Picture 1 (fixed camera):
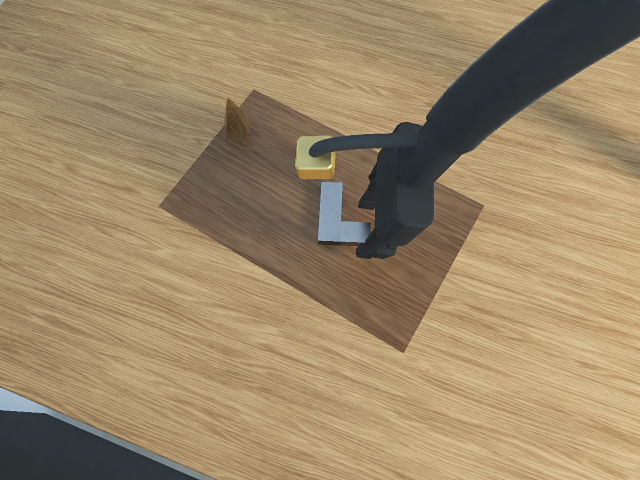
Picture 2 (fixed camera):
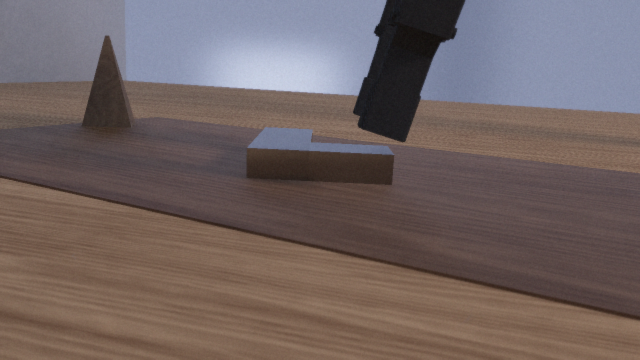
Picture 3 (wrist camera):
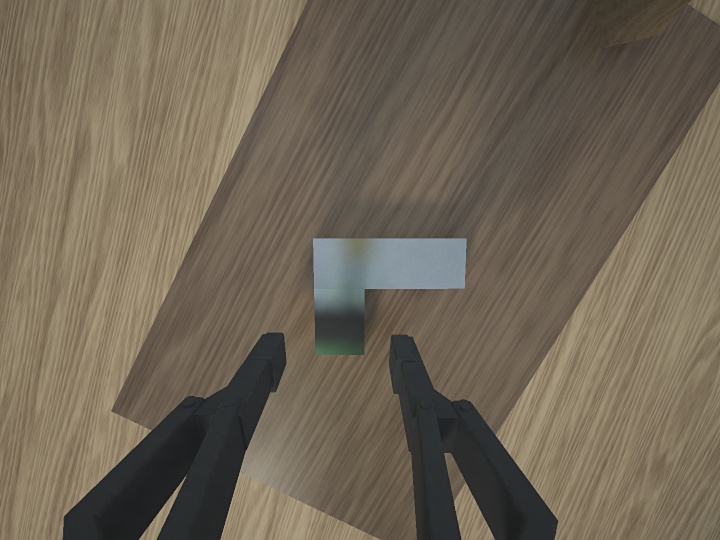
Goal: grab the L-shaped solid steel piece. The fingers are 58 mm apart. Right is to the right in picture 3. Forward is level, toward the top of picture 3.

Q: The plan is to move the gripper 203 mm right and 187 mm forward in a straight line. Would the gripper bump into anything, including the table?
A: Yes
